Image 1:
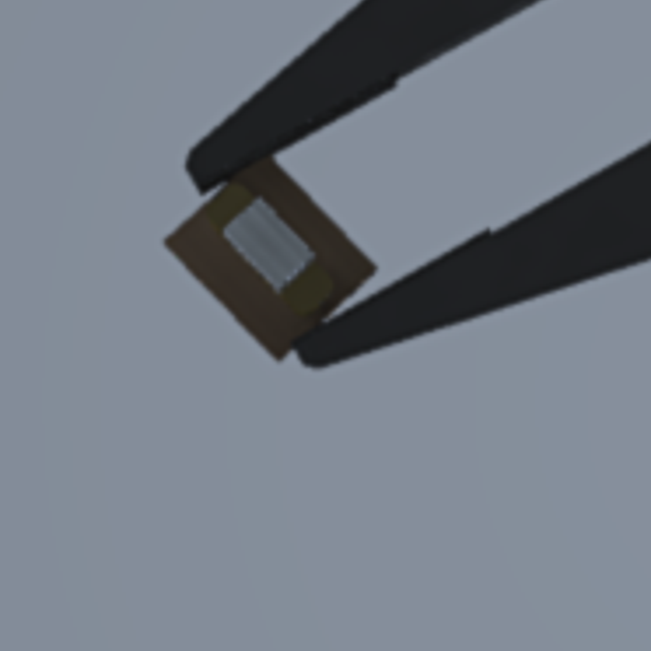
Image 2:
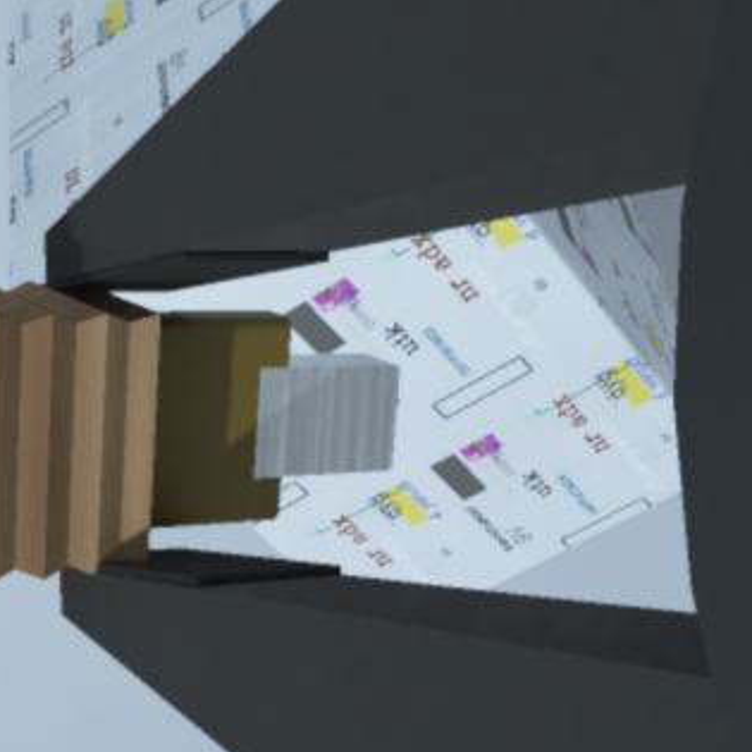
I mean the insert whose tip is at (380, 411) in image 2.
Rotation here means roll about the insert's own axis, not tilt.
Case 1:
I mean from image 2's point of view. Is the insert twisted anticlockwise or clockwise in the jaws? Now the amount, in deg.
clockwise, 13.0°

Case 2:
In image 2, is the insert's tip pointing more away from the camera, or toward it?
away
